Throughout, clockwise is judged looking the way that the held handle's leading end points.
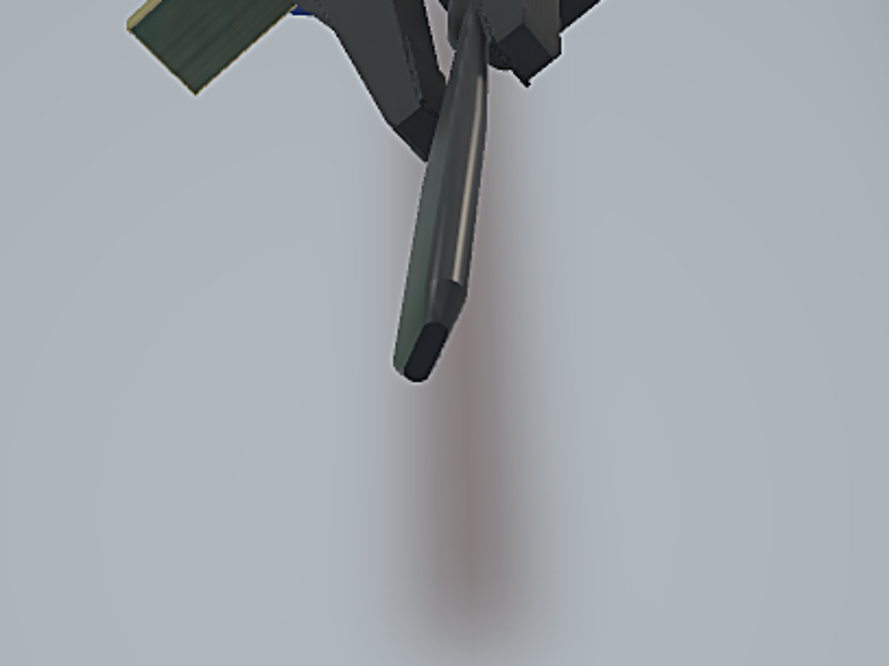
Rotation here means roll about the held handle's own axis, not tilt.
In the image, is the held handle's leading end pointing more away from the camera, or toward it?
toward

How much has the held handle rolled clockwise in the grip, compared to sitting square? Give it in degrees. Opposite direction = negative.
+31
